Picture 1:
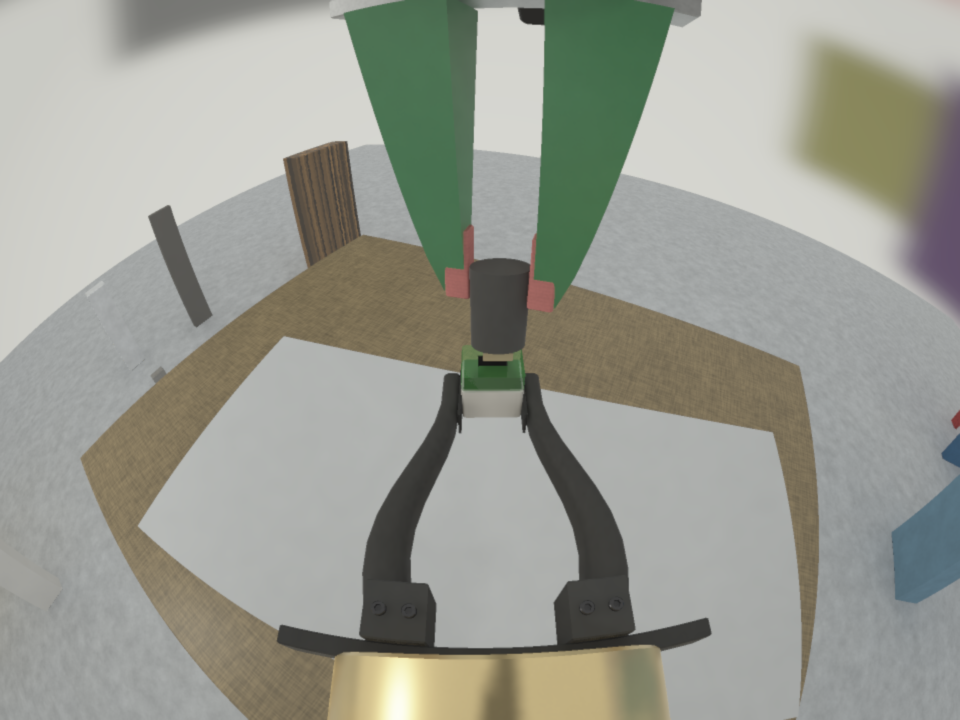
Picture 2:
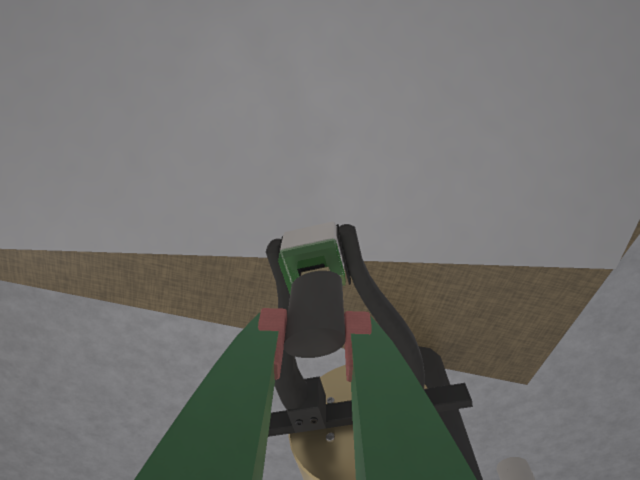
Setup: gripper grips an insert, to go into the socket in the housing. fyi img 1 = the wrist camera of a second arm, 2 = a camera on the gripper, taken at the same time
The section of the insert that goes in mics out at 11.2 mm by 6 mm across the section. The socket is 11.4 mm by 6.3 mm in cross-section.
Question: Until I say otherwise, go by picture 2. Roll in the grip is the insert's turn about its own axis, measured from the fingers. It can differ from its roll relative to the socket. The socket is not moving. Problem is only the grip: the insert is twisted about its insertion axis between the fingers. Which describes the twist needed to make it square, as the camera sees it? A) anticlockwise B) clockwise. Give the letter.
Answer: B

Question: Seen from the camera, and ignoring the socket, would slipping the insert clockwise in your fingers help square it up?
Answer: Yes

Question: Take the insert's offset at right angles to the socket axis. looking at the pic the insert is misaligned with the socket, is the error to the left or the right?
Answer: to the right

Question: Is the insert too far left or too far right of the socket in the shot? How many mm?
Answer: Right, 1.9 mm
